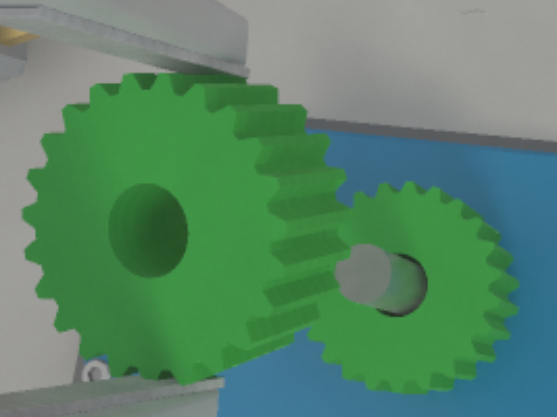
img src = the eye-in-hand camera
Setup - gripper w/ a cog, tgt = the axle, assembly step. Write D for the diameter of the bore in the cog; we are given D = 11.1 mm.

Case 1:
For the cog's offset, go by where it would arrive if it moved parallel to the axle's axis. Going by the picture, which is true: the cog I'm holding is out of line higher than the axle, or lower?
higher
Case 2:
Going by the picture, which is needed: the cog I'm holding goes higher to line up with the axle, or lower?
lower
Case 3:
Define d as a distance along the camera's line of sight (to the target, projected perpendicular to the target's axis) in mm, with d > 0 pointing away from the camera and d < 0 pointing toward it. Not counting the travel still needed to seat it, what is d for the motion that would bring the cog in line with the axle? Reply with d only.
-6
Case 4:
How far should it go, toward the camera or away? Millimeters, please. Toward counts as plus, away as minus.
+6 mm
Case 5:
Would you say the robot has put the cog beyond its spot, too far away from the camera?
Yes
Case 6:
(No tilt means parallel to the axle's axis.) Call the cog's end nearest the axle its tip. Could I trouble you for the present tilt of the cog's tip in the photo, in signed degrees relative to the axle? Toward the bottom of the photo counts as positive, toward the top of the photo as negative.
-16°
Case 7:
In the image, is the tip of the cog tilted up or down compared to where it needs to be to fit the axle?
up
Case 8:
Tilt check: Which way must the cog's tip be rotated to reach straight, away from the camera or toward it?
The tip must be rotated 2° away from the camera.
